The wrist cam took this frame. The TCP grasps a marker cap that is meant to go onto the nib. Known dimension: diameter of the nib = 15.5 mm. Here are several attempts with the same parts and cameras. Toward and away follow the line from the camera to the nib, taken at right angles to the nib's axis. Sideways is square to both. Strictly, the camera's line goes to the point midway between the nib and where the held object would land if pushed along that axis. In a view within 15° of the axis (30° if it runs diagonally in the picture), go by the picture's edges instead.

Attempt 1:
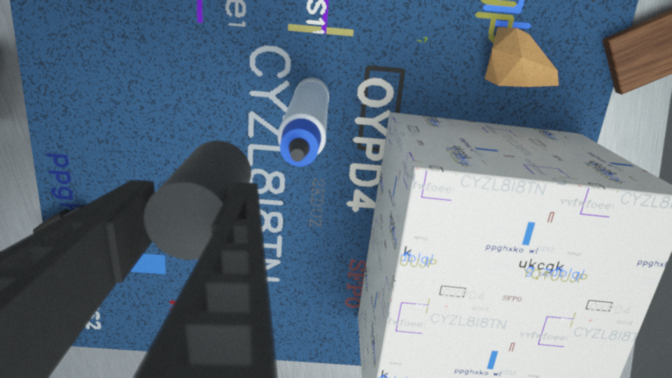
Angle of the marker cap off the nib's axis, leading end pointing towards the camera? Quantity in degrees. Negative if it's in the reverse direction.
-3
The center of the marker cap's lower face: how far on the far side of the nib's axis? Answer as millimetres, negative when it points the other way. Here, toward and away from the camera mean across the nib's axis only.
13.1
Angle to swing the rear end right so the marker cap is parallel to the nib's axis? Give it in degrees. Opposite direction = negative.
-1
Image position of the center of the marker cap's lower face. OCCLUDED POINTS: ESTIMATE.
x=219, y=171

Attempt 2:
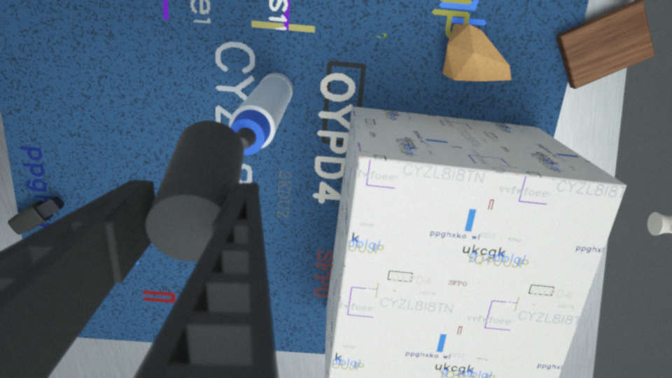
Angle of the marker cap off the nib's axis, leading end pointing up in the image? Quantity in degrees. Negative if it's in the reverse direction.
11
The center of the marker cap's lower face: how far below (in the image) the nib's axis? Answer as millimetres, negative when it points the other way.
-4.0
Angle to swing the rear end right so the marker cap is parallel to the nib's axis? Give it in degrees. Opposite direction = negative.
-5
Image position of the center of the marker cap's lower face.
x=211, y=149

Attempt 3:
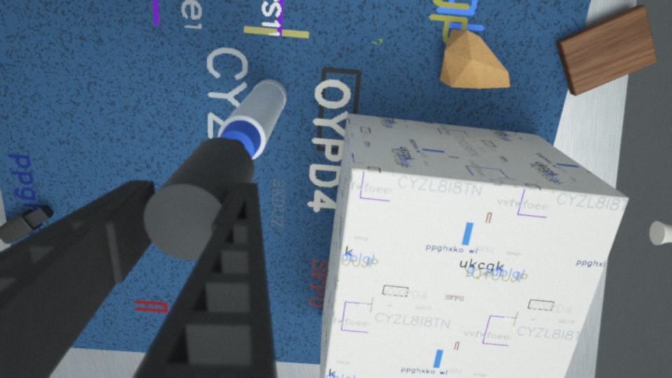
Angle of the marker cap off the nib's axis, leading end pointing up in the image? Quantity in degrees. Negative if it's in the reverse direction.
0
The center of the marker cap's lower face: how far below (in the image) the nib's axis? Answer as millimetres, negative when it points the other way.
0.0
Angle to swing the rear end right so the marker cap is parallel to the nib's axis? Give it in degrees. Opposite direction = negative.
0
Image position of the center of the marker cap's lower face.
x=222, y=167

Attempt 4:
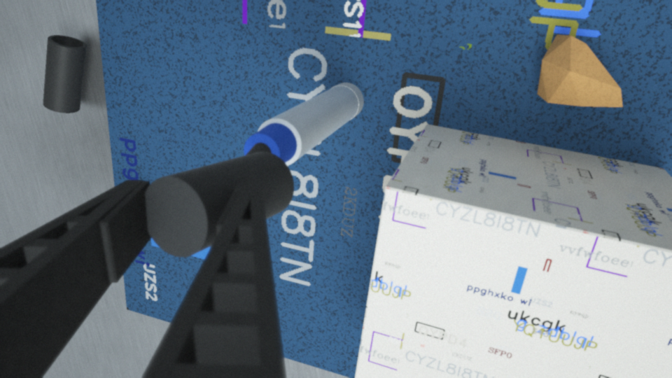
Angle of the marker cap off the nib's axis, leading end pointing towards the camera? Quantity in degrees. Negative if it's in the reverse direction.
1
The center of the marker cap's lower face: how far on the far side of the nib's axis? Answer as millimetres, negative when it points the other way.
-3.8
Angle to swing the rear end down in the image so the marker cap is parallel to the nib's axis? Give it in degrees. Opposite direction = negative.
10
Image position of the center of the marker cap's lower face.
x=266, y=183

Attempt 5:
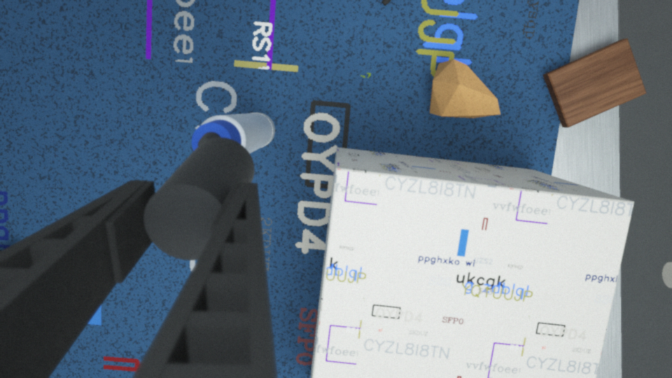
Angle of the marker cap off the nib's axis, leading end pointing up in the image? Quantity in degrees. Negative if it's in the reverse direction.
12
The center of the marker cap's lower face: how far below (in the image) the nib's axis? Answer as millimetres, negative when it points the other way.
7.3
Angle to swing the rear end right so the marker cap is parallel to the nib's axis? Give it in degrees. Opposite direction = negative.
0
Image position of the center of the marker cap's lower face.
x=222, y=167

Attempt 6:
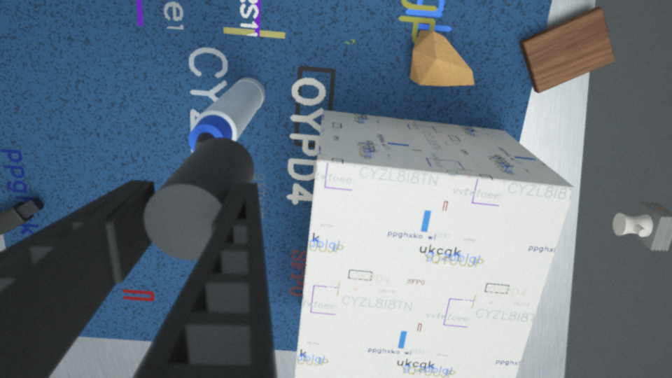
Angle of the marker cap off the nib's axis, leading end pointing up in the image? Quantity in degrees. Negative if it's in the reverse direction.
0
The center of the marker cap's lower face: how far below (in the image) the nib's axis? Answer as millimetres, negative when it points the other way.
-1.3
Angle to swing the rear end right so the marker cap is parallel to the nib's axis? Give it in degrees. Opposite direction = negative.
0
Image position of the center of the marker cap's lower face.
x=222, y=167

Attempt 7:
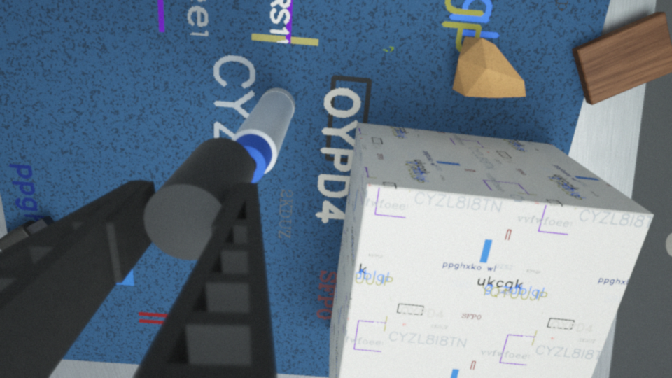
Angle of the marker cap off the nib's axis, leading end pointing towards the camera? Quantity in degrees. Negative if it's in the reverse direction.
0
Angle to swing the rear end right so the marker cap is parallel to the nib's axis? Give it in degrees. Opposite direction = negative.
0
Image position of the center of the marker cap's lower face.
x=222, y=167

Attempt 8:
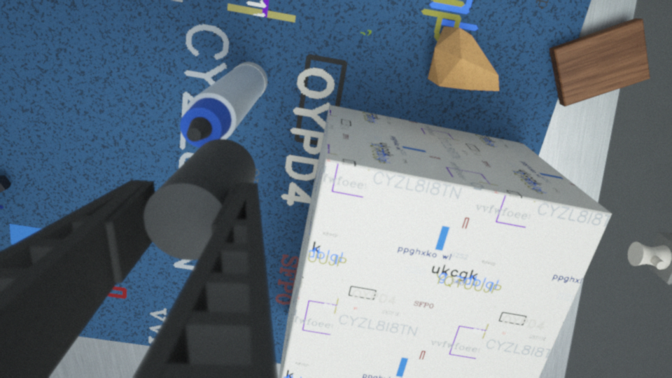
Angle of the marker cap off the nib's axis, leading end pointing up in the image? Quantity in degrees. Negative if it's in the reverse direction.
-1
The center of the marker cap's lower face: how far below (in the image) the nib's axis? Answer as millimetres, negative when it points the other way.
11.1
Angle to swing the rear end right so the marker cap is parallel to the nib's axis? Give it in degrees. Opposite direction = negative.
1
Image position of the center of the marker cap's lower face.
x=224, y=169
